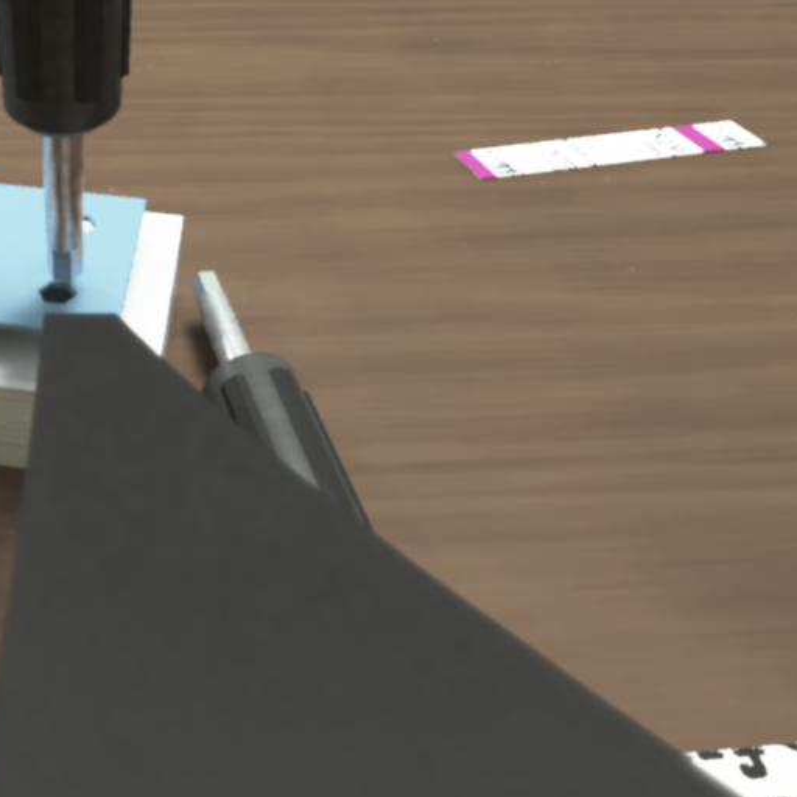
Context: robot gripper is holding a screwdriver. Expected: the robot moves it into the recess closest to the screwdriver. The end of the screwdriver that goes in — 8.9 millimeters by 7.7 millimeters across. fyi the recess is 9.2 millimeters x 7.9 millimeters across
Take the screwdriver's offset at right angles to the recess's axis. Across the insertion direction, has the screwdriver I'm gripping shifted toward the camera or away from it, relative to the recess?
It has shifted away from the camera.

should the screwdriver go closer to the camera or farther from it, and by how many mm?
closer to the camera, 2.9 mm

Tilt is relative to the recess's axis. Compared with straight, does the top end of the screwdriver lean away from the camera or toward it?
toward

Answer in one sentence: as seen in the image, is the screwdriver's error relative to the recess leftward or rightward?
Its error is rightward.
